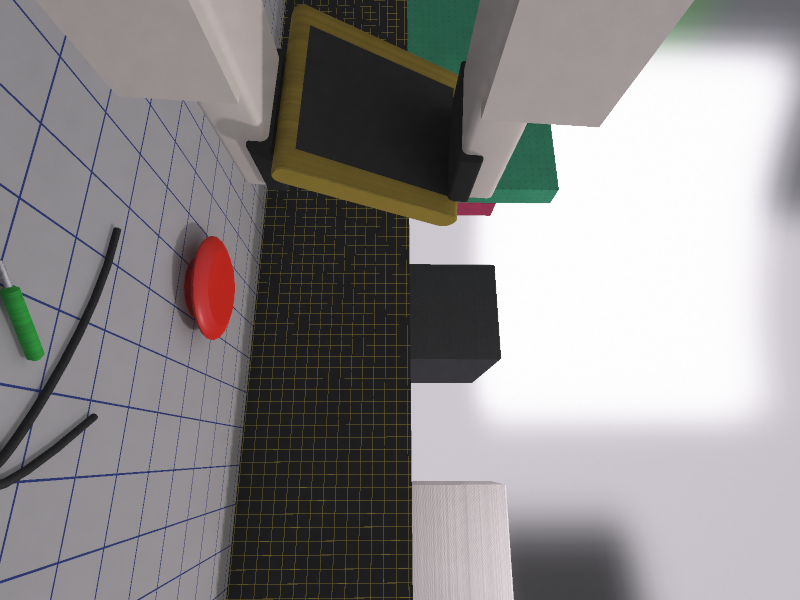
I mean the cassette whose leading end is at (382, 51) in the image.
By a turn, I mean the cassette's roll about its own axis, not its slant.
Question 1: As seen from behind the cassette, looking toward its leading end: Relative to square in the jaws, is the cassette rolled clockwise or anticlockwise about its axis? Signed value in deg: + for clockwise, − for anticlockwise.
27
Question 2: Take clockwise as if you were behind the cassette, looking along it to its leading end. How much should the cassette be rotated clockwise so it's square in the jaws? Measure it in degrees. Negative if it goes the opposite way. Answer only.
-27
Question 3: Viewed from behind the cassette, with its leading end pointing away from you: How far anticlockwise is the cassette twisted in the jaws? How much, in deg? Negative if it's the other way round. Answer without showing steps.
-27
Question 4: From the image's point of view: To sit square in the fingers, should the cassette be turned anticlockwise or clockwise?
anticlockwise
